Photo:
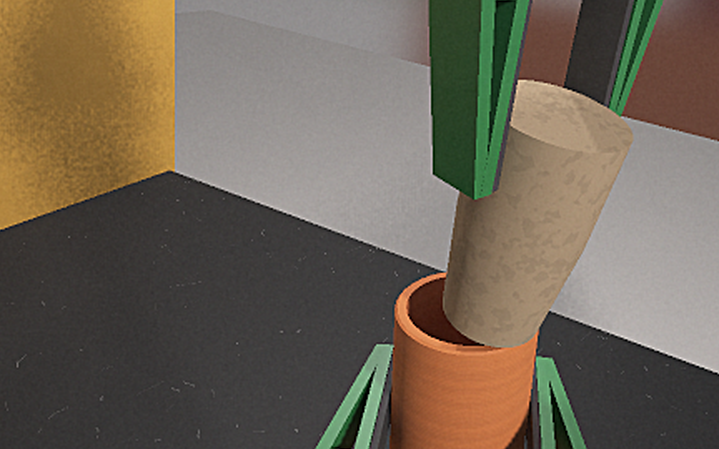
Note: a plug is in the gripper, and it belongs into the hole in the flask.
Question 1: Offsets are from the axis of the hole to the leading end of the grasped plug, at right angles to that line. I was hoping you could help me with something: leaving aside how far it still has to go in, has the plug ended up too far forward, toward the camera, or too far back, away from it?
forward
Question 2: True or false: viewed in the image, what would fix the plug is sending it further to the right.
False
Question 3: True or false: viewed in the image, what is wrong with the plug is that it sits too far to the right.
True
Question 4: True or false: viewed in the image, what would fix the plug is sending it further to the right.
False
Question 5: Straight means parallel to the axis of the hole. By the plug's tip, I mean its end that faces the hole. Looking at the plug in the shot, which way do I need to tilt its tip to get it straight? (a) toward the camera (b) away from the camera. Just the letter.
a
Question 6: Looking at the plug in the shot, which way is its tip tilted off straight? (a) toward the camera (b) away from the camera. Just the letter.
b
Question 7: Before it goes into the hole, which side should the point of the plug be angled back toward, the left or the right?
It should be angled back toward the right.
